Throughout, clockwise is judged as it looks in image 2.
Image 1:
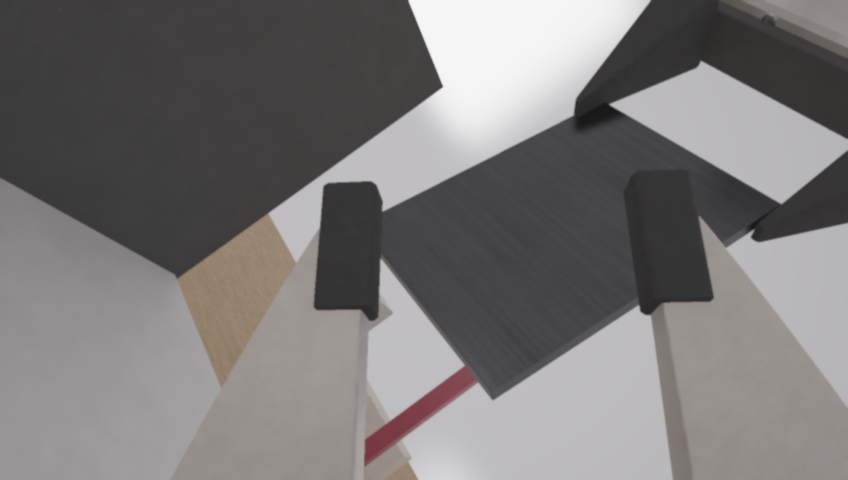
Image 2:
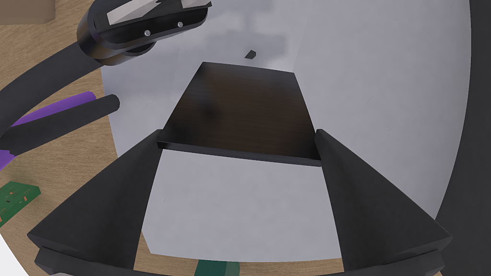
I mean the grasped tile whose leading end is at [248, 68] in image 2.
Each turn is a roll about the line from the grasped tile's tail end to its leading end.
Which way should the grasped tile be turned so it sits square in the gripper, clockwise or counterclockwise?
Counterclockwise
